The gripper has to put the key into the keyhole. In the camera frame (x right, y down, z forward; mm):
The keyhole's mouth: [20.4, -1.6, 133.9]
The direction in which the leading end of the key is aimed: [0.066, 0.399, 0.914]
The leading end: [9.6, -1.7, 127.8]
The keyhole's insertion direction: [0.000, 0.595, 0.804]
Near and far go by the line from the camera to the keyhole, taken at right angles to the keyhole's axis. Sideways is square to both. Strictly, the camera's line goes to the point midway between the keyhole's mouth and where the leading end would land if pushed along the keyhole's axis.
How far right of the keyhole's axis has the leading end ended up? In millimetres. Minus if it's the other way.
-10.0
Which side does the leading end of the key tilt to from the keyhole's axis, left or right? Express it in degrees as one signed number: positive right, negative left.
1
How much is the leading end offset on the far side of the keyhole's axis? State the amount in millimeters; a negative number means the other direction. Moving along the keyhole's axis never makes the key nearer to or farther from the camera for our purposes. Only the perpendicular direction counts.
-5.5
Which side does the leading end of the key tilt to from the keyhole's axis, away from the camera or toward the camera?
Away
